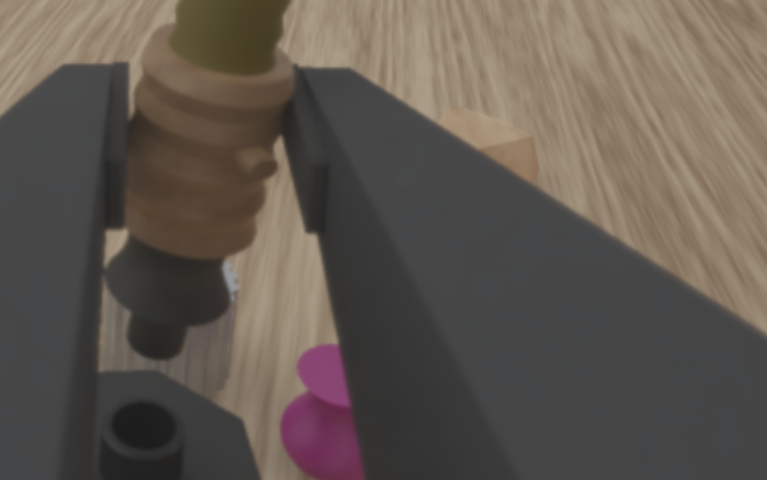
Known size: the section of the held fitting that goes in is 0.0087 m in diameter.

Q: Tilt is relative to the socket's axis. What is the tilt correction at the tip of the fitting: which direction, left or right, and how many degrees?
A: Right, 7°
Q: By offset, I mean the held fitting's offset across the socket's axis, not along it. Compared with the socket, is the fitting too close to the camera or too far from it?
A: Too far
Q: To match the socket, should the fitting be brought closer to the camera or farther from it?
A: Closer
